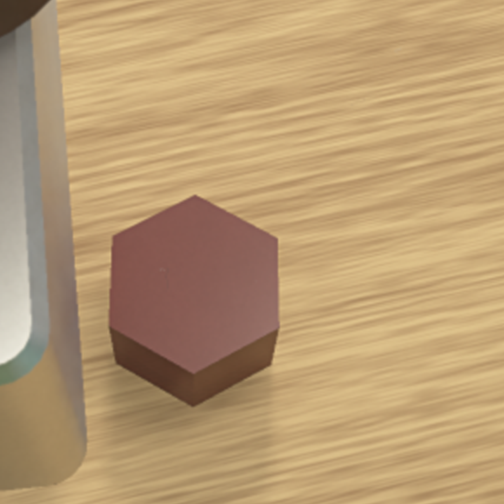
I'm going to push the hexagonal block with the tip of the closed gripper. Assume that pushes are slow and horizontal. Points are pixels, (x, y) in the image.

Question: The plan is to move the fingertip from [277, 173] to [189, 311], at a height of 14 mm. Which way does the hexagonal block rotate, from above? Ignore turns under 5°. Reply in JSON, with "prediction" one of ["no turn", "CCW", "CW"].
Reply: {"prediction": "no turn"}
